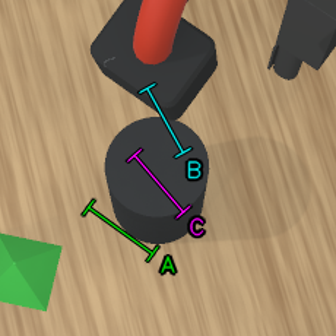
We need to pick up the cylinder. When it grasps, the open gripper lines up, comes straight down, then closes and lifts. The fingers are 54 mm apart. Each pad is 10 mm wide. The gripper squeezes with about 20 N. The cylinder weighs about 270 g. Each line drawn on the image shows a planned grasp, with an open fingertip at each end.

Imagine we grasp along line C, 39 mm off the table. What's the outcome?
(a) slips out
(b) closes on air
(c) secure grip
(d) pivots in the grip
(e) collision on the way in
e
